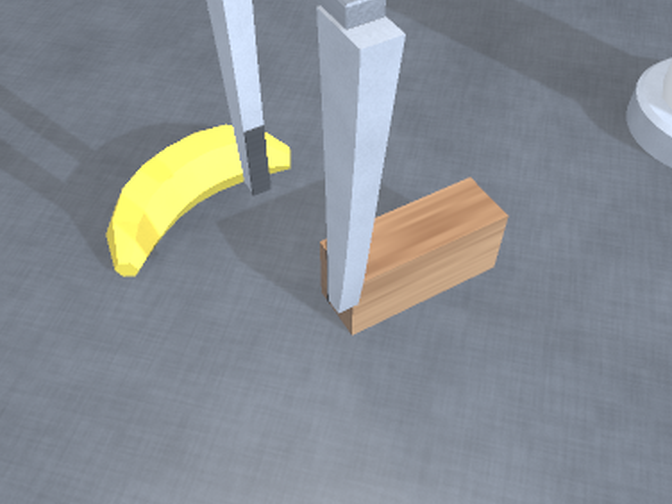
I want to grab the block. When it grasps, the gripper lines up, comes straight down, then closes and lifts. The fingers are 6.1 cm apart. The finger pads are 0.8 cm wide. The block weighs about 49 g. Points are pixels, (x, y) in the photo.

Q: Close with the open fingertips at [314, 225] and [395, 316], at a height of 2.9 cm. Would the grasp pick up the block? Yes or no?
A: Yes
